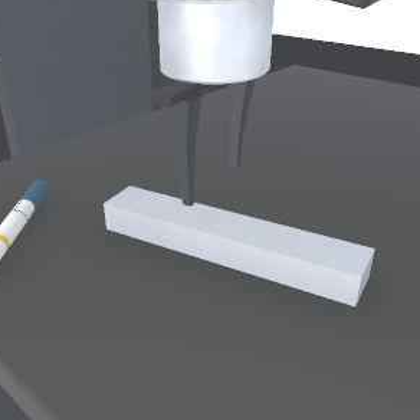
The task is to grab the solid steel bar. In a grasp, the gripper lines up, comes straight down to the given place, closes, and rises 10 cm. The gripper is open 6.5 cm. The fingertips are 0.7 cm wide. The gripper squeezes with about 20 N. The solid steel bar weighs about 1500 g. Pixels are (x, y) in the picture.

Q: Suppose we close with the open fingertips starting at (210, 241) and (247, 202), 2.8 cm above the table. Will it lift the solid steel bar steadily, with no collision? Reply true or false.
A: false
